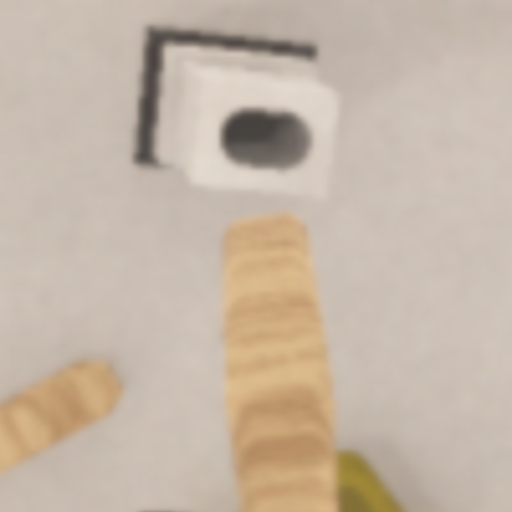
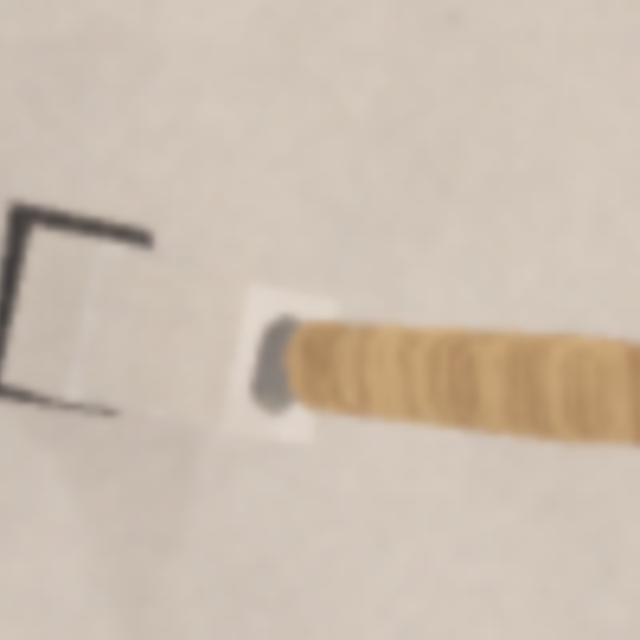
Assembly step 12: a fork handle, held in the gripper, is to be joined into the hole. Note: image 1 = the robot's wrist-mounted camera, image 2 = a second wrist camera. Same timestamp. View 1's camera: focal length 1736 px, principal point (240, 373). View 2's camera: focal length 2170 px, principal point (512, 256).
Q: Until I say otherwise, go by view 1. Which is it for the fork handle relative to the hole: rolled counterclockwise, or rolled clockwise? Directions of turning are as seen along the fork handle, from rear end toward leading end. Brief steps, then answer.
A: Across its leading end, its midline runs from (240, 233) to (289, 226)
Matched to the hole, that would run from (240, 227) to (289, 232)
So it's rolled about 15° counterclockwise
Answer: counterclockwise
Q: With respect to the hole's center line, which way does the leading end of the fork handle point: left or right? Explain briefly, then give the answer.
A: Leading end at (264, 229)
50 mm back along its center line: (276, 365)
If it were straight, that would be at (321, 304)
The difference has a component of 43.7 px left
At about 9.57 px/mm, that's 43.7 / 9.57 = 4.6 mm
Its rear end leans asin(4.6 / 50) = 5° that way, so its leading end points right
Answer: right
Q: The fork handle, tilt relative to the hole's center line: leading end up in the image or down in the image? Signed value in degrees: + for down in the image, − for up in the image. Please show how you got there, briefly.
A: Leading end at (264, 229)
50 mm back along its center line: (276, 365)
If it were straight, that would be at (321, 304)
The difference has a component of 61.6 px down in the image
At about 9.43 px/mm, that's 61.6 / 9.43 = 6.5 mm
Its rear end leans asin(6.5 / 50) = 7° that way, so its leading end points up in the image
Answer: -7
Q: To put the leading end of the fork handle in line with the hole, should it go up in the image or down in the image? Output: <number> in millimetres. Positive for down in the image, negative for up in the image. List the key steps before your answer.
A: Leading end at (264, 229), hole at (265, 139)
Gap along the axis ≈ 17.9 mm
Pushed straight in, it lands at (250, 210)
Its miss has a component of 71.1 px down in the image
Scale that way ≈ 7.12 px/mm
Offset = 71.1 / 7.12 = 10.0 mm
Answer: -10.0
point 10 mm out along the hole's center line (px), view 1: (274, 146)
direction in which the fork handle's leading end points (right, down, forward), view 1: [-0.01, -0.36, 0.93]
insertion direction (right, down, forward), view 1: [-0.10, -0.23, 0.97]
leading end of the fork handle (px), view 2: (299, 364)
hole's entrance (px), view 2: (281, 364)
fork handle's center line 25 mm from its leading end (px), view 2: (406, 374)
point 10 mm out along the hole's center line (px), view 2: (326, 375)
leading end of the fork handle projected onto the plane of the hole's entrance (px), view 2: (218, 345)
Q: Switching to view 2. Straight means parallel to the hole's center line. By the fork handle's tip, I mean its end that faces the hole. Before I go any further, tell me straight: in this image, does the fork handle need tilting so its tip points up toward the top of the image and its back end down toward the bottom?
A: Yes
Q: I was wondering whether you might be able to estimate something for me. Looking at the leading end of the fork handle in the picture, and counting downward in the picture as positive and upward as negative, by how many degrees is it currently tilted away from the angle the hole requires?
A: +4°
